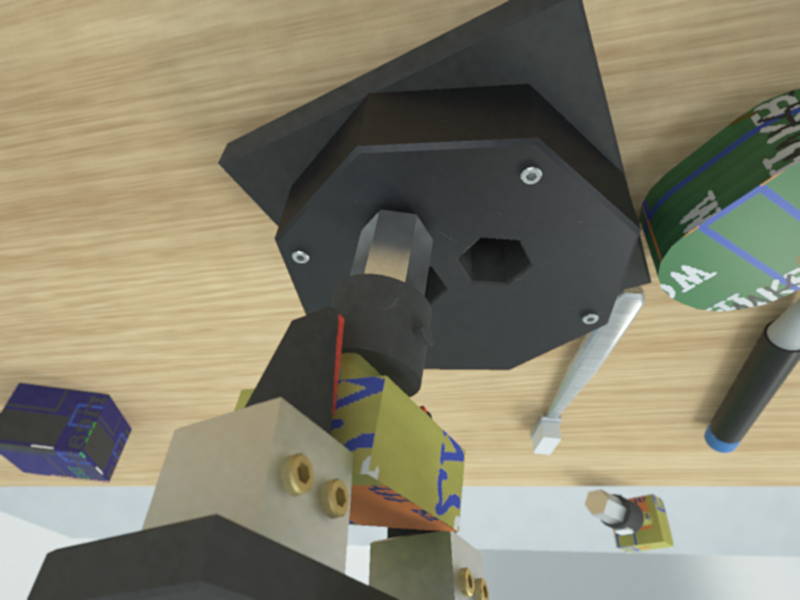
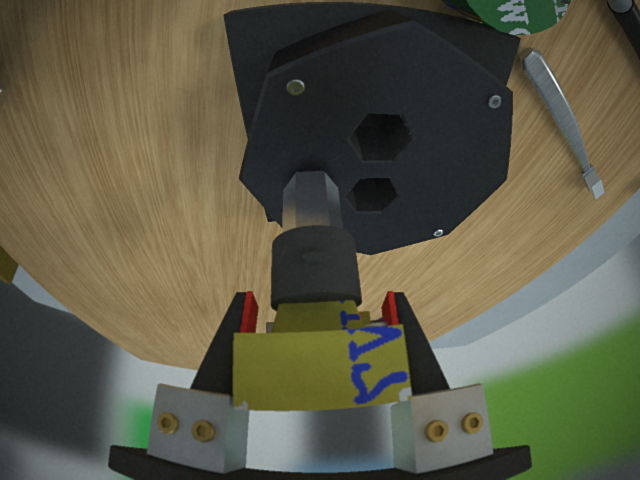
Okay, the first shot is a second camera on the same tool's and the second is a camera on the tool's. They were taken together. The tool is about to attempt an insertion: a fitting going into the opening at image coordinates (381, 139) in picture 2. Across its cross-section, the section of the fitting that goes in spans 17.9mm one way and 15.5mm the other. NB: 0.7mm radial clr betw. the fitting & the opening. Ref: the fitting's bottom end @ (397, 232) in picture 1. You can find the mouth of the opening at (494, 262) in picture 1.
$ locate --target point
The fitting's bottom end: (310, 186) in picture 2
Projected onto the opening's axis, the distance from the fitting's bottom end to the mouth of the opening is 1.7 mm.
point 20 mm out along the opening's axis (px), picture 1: (497, 323)
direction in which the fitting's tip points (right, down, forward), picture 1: [0.15, -0.81, 0.56]
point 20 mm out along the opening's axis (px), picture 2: (396, 185)
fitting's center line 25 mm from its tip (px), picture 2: (313, 255)
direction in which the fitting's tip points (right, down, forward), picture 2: [-0.06, -0.87, 0.50]
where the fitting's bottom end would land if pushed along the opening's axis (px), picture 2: (310, 183)
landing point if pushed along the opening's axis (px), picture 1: (398, 228)
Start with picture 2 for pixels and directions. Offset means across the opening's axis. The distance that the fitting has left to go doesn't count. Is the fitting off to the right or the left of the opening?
It's off to the left.
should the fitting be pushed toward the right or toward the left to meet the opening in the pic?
toward the right
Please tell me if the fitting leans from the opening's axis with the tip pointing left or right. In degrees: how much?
left, 1°
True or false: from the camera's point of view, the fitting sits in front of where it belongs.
False
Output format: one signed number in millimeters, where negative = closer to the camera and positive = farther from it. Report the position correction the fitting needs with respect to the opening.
-13.8
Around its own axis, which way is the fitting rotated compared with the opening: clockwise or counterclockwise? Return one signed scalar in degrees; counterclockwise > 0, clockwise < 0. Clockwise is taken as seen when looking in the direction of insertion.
-1
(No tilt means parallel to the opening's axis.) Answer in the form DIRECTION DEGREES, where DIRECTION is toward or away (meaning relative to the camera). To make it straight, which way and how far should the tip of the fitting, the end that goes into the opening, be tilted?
away 6
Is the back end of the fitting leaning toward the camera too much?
No
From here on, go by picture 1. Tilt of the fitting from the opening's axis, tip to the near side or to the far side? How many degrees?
near side, 4°
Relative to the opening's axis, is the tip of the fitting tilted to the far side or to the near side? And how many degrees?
near side, 4°
